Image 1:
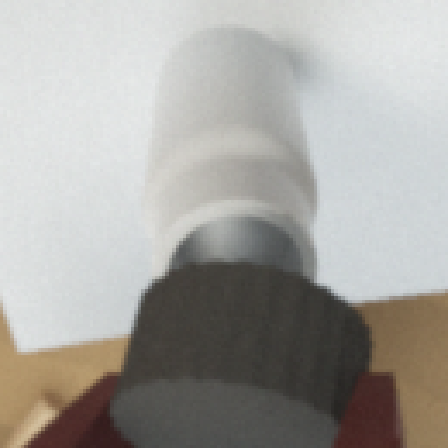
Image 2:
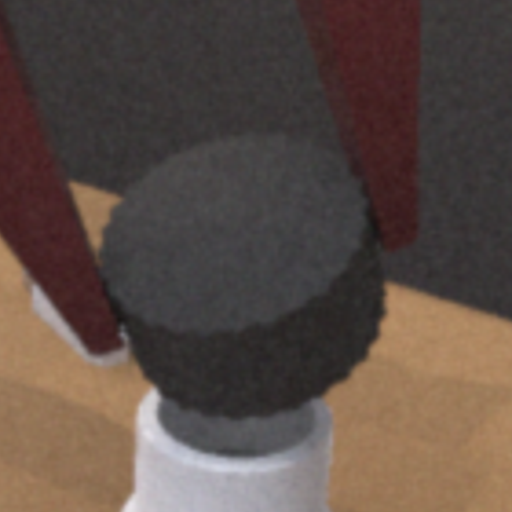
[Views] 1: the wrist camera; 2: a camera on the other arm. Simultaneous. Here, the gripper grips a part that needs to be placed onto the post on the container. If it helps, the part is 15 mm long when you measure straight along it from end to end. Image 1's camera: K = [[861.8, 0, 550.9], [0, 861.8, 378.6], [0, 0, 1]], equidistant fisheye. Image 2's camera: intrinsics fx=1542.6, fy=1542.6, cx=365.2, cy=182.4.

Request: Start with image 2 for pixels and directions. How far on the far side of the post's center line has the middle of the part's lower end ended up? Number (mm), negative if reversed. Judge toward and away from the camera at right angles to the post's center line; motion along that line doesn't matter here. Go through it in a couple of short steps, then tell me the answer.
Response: Image 2: leading end at (259, 315), post at (236, 413)
Image 1: leading end at (254, 330), post at (235, 274)
Let g be the gap along the axis, d the offset away from image 2's camera, and s the offset to the right in image 2
s ≈ 1.8 mm
In image 2 it looks 11.5 mm out along the axis: 0.85 g + 0.53 d = 11.5
In image 1 it looks 7.2 mm out along the axis: 0.58 g - 0.81 d + 0.04 s = 7.2
Solving: g = 13.1 mm, d = 0.6 mm
Answer: 0.6

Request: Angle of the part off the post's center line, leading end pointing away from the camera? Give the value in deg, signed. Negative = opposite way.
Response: 21

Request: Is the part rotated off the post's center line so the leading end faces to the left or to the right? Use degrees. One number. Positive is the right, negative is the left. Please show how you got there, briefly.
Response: Leading end at (259, 315)
10 mm back along its center line: (241, 257)
If it were straight, that would be at (264, 238)
The difference has a component of 22.2 px to the left
At about 8.83 px/mm, that's 22.2 / 8.83 = 2.5 mm
Its tail end leans asin(2.5 / 10) = 14° that way, so its leading end points to the right
Answer: 14
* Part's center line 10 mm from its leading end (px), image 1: (240, 402)
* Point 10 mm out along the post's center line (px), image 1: (239, 320)
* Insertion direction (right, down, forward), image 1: [-0.33, -0.67, 0.66]
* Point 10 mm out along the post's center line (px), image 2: (241, 340)
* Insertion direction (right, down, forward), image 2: [-0.09, 0.91, 0.39]
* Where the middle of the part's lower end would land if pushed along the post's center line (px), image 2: (251, 411)
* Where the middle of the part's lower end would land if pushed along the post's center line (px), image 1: (248, 270)
